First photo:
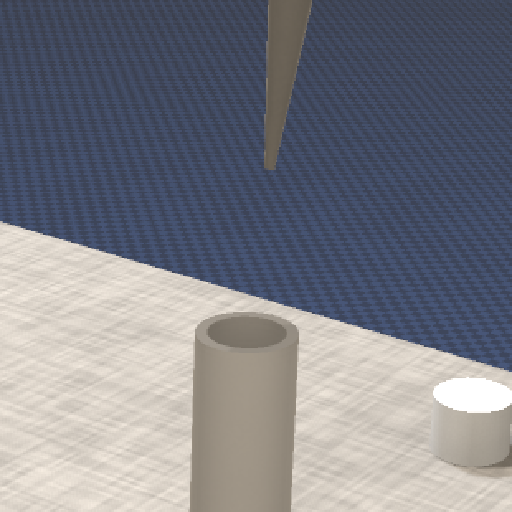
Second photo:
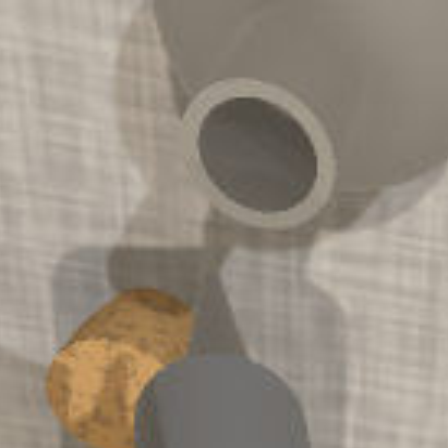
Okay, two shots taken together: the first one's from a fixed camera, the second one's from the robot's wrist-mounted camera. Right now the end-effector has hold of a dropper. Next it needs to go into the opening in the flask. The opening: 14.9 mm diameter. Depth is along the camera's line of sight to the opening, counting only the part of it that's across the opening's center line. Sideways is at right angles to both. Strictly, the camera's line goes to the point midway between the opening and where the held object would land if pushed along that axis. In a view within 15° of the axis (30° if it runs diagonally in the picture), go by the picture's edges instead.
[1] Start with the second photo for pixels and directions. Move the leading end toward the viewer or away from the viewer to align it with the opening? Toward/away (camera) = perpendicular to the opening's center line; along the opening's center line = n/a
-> Toward
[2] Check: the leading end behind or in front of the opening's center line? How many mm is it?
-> 2.9 mm behind
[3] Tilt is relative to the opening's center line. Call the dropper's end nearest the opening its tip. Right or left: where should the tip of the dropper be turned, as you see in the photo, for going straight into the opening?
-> right
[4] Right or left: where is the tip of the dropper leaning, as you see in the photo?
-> left
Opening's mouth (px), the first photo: (247, 332)
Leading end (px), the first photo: (269, 169)
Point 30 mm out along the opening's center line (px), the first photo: (252, 180)
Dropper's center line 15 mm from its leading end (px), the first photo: (279, 87)
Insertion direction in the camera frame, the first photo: [-0.08, 0.95, 0.30]
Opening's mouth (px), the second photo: (258, 156)
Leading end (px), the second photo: (212, 279)
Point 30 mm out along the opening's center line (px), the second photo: (213, 241)
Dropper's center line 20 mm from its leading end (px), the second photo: (217, 350)
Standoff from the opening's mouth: 32.9 mm
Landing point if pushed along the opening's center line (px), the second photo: (261, 181)
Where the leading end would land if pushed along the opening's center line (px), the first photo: (262, 336)
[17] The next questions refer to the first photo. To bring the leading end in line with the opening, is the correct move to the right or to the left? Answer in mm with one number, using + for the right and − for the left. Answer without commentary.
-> -2.9
